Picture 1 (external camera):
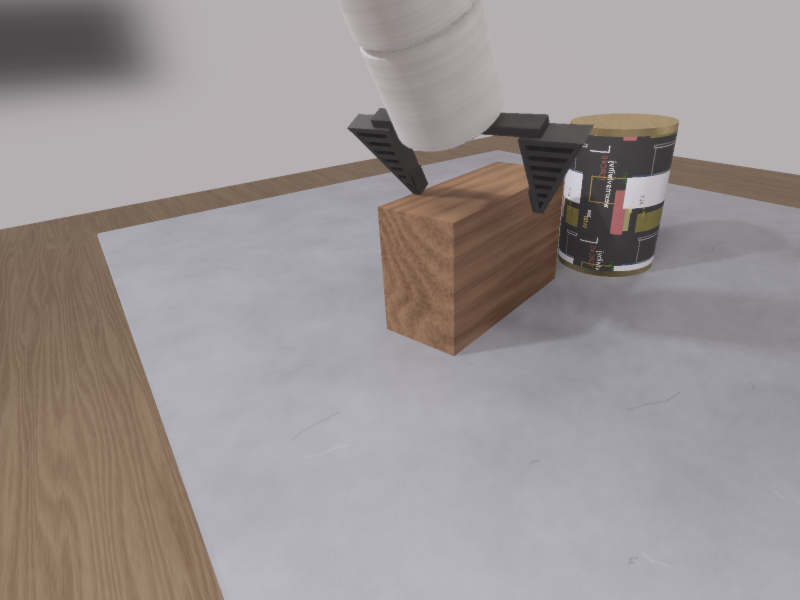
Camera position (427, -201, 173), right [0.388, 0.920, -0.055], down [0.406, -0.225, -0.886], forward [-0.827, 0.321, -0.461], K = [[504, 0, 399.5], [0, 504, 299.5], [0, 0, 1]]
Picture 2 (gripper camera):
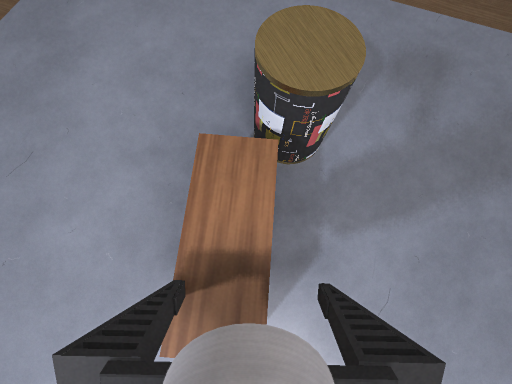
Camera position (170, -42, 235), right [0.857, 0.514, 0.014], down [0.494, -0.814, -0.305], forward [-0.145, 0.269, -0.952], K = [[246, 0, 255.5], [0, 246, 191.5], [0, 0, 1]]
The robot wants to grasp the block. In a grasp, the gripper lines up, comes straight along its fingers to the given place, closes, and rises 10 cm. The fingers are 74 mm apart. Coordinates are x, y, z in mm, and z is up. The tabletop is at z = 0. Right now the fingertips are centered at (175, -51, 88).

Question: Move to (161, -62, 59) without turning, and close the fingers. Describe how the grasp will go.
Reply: It's held firmly, and lifts cleanly.

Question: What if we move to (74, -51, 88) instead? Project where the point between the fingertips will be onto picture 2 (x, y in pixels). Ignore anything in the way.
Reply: (112, 199)

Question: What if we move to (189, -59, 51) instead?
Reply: (263, 307)

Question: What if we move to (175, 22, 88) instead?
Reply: (311, 183)
